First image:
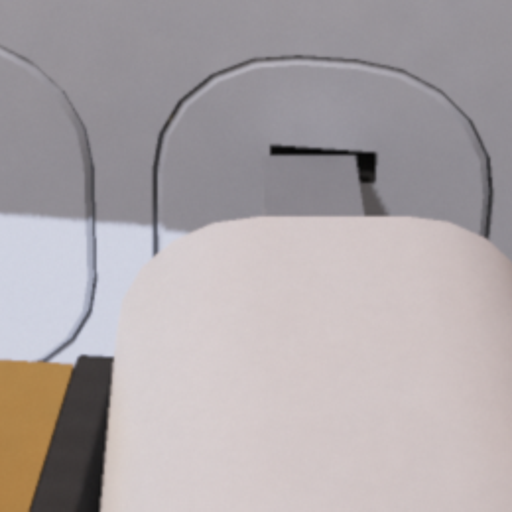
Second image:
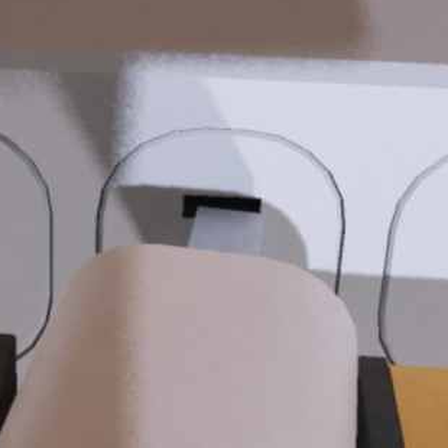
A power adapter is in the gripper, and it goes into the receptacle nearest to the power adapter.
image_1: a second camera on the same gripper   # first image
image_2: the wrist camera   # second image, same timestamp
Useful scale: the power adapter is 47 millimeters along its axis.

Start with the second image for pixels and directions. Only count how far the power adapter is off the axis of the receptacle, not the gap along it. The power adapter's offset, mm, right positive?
0.9 mm
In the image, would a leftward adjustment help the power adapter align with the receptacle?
Yes
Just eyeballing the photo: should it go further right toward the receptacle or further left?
It should go further left.
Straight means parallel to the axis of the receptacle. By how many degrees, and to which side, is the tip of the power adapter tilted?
8° to the right
